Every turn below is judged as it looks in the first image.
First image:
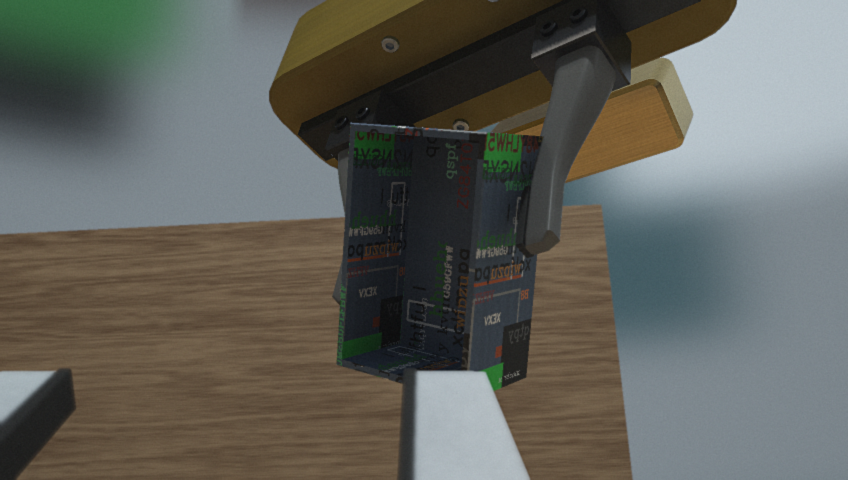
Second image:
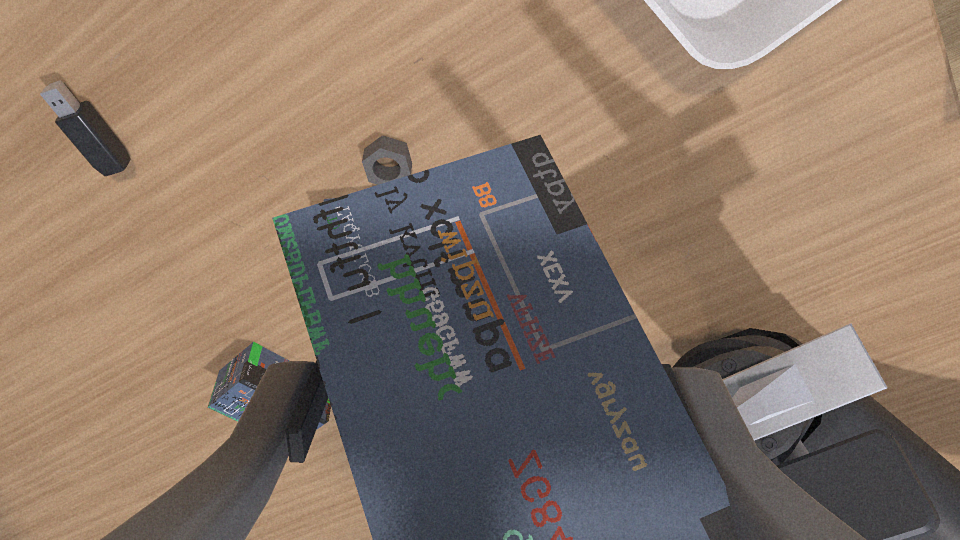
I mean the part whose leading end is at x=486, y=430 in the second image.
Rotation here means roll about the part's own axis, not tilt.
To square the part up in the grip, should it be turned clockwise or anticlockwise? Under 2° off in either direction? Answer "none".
anticlockwise
